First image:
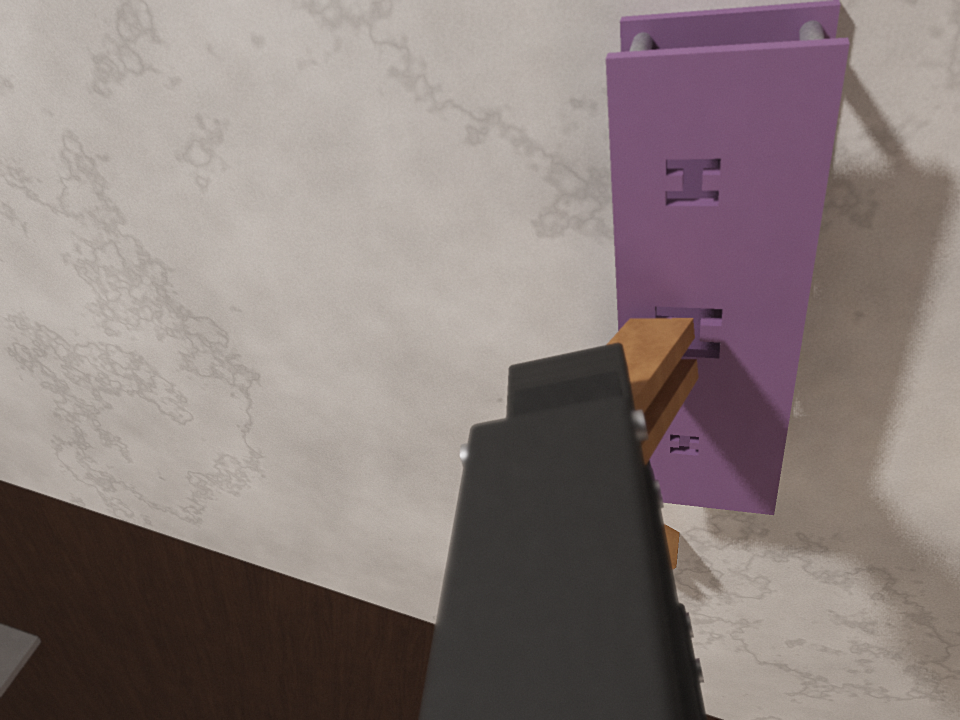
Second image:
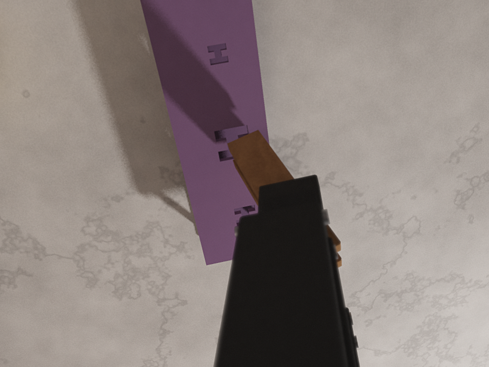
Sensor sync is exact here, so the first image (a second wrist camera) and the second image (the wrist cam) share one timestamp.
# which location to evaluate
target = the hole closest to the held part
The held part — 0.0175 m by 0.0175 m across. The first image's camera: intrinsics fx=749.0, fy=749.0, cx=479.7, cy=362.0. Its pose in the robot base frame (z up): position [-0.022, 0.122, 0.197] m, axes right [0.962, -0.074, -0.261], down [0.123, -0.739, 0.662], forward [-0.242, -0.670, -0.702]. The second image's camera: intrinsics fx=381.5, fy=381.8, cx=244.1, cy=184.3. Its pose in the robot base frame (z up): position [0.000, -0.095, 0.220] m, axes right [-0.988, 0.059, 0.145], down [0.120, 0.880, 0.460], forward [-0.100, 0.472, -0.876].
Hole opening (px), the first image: (687, 332)
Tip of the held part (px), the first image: (664, 347)
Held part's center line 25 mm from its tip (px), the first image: (636, 385)
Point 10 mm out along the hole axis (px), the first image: (685, 356)
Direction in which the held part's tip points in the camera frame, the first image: [0.48, -0.40, 0.78]
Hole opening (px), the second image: (233, 143)
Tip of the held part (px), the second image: (245, 148)
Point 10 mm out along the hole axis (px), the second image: (235, 150)
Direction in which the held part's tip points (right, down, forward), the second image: [-0.37, -0.64, 0.68]
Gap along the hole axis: 8 mm
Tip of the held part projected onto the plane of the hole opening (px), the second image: (243, 143)
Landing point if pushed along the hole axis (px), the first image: (667, 329)
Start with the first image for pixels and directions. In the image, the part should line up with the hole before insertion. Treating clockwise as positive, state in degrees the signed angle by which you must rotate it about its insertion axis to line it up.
+9°
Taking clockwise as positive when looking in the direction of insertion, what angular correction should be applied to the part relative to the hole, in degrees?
9°
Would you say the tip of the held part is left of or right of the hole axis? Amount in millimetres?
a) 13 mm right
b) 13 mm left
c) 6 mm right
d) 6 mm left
d
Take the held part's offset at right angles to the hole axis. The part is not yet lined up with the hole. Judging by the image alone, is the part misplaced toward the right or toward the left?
Toward the left
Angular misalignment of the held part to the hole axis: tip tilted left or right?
Right
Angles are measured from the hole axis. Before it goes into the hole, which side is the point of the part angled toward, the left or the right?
It's angled toward the right.
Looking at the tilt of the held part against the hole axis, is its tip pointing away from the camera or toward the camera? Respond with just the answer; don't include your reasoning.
Away
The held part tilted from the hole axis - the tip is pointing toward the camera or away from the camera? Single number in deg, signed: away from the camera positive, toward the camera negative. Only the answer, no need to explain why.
16
